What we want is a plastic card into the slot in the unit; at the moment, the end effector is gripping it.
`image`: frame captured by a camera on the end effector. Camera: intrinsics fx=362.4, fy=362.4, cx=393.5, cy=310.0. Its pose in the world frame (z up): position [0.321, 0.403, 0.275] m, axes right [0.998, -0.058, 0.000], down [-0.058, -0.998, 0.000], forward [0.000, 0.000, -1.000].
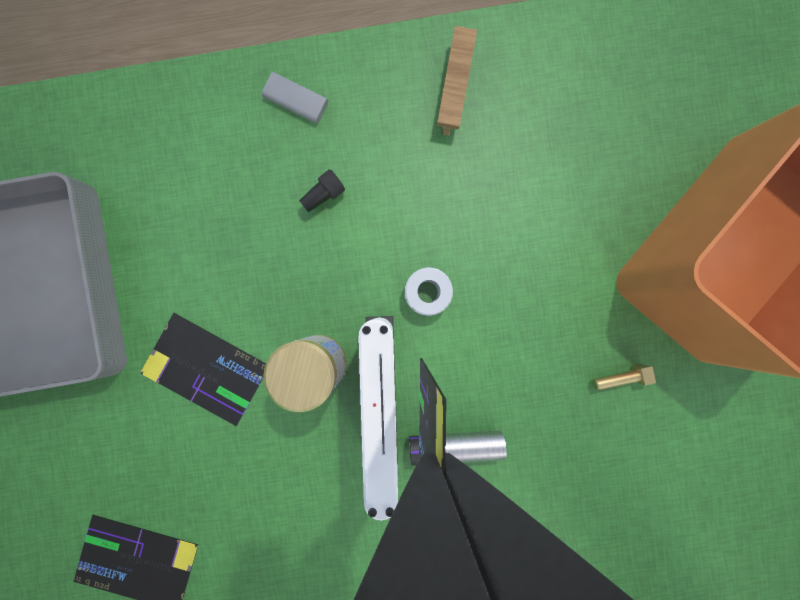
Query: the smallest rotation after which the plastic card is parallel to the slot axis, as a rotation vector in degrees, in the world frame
[0, 0, 0]
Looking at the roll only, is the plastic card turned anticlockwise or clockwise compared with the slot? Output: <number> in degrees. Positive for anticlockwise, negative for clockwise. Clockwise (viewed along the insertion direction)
-2.7
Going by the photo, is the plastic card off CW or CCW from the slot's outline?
It's off 2.7° CW.
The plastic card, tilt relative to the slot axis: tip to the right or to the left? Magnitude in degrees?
0.0°
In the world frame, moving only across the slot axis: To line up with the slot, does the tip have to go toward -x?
yes
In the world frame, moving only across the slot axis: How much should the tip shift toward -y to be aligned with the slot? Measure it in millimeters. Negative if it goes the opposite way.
-1.1
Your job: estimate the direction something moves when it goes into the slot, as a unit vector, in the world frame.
[0.00, 0.00, -1.00]
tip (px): x=420, y=410
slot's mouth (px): x=382, y=404
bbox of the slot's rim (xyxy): [379, 356, 384, 452]
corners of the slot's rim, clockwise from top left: x=379, y=356, x=381, y=356, x=384, y=452, x=382, y=452
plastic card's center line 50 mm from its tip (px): x=430, y=448
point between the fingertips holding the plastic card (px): x=435, y=468
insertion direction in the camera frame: [0.00, 0.00, 1.00]
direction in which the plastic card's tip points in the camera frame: [0.00, 0.00, 1.00]
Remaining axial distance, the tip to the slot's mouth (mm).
Unclear when looking along the axis: roughly 5 to 26 mm. A look from the side would settle it.
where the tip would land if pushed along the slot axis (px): x=418, y=404
